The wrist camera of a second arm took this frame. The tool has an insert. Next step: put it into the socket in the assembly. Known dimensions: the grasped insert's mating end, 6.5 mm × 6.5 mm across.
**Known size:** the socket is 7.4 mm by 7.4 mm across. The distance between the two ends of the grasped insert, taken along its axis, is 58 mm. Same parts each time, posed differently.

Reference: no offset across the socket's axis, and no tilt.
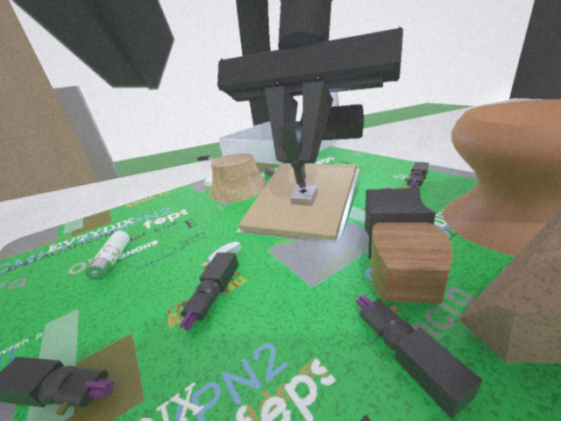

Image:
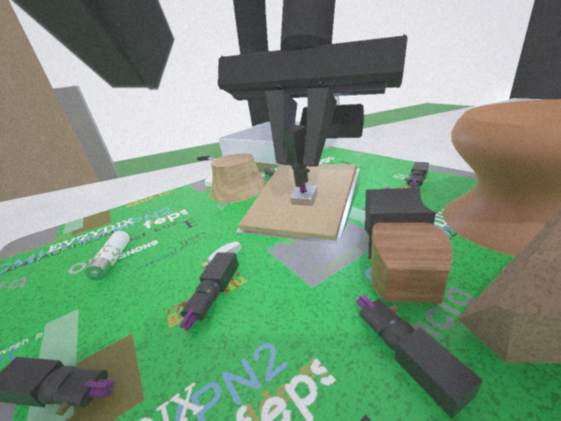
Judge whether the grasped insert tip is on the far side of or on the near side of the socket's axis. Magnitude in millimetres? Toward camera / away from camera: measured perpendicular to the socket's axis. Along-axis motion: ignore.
1.7 mm to the far side
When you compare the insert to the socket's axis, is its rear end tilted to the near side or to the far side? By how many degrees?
1° to the far side
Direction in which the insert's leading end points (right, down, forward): [0.16, 0.79, 0.60]

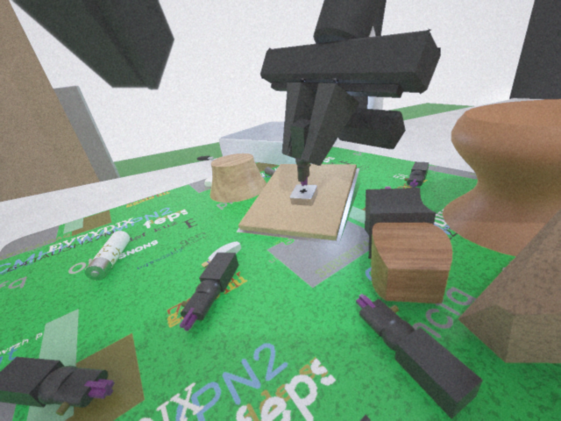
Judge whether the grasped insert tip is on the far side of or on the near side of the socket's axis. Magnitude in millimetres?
4.1 mm to the far side
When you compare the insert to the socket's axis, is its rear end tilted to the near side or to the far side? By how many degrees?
3° to the near side
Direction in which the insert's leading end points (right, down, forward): [0.07, 0.75, 0.66]

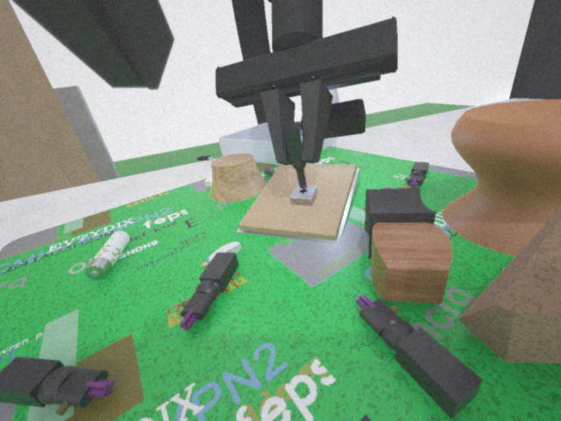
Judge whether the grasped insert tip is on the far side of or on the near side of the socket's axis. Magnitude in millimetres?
1.1 mm to the near side
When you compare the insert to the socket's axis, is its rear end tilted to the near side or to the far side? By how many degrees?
0°
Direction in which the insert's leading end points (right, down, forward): [0.19, 0.77, 0.61]

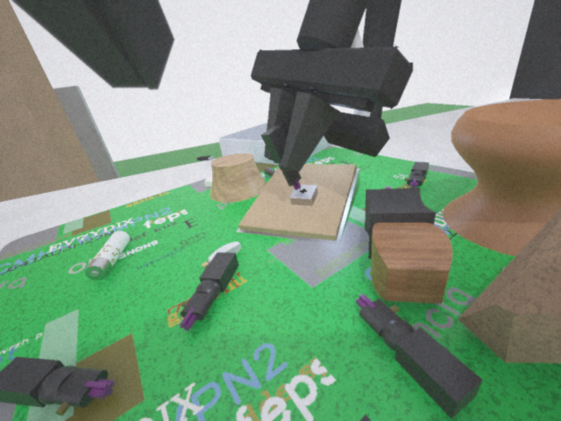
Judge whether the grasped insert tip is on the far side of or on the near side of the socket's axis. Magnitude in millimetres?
2.0 mm to the far side
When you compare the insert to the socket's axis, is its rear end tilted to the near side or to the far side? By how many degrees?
6° to the far side
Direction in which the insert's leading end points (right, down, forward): [0.40, 0.76, 0.51]

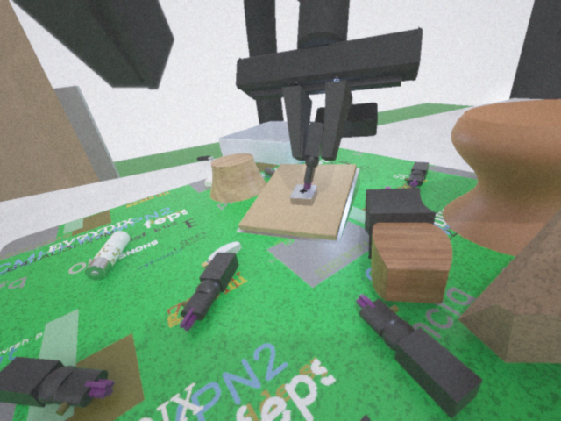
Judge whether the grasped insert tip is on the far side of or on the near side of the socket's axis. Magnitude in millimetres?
1.5 mm to the near side
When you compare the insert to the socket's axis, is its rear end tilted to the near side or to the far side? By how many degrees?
17° to the far side
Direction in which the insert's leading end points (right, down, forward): [-0.16, 0.92, 0.36]

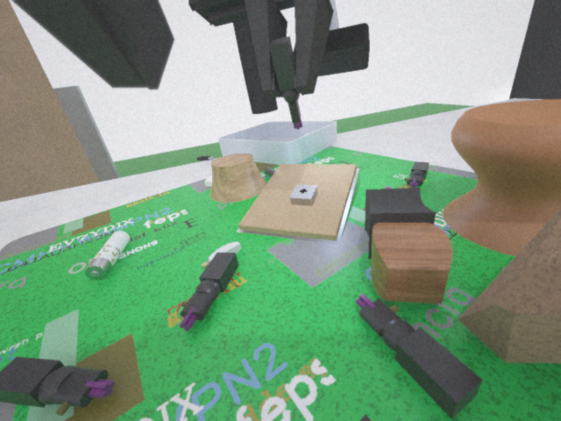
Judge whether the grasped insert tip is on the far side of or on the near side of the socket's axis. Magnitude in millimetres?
2.1 mm to the near side
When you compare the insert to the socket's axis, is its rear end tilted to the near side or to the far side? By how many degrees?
5° to the near side
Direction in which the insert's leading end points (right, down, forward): [0.23, 0.71, 0.67]

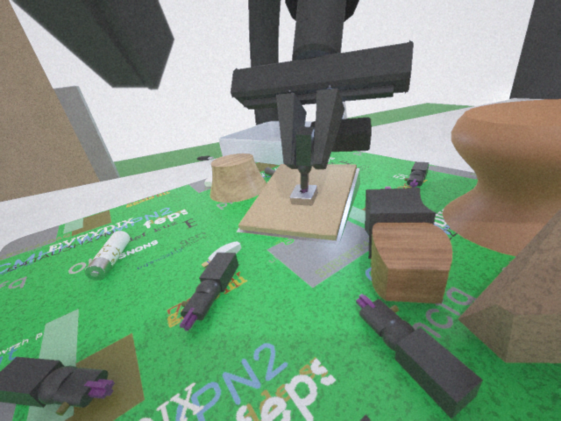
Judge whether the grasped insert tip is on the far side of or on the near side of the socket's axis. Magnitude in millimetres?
1.4 mm to the near side
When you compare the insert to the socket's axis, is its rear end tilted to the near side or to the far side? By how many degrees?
4° to the near side
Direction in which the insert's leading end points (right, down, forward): [0.03, 0.75, 0.67]
